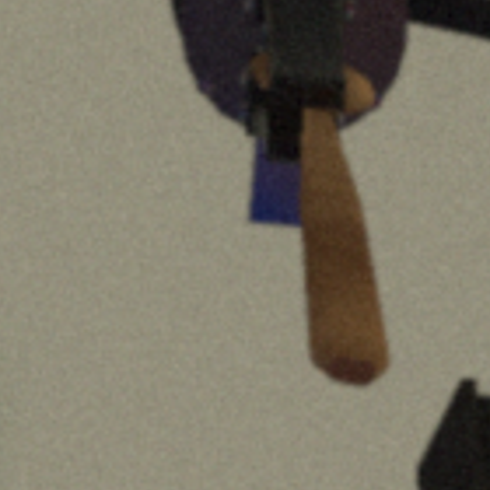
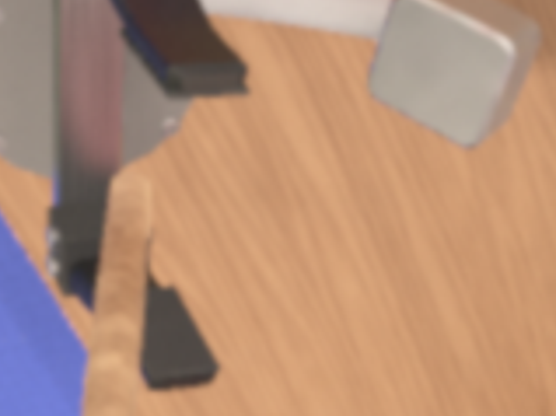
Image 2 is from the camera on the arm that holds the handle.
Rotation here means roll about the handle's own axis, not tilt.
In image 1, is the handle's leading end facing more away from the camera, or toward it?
Toward
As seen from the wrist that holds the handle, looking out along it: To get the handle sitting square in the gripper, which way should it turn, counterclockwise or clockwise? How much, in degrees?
Clockwise, 8°
